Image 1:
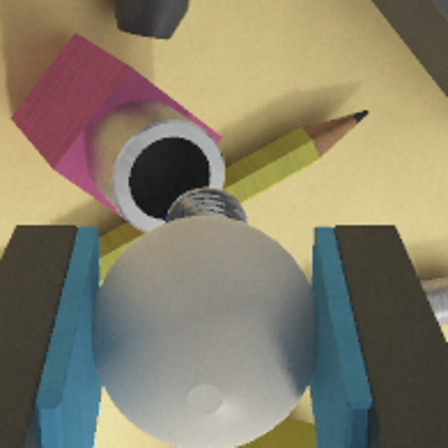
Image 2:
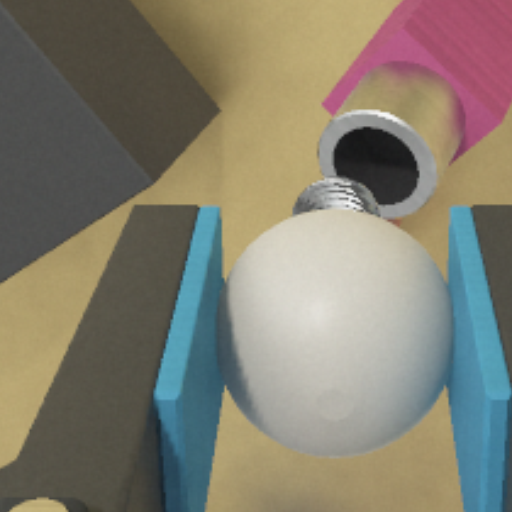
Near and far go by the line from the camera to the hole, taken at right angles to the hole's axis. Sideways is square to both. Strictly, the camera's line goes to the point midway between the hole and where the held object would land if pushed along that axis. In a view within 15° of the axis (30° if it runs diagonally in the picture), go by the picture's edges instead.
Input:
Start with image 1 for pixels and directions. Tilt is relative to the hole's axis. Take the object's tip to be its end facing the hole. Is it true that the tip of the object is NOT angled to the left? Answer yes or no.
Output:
yes

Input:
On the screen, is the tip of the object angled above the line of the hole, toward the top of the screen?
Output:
Yes

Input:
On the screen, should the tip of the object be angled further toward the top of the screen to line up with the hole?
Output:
No

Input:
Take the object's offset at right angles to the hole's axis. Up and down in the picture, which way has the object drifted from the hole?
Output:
Down

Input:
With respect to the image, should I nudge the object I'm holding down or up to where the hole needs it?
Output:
up
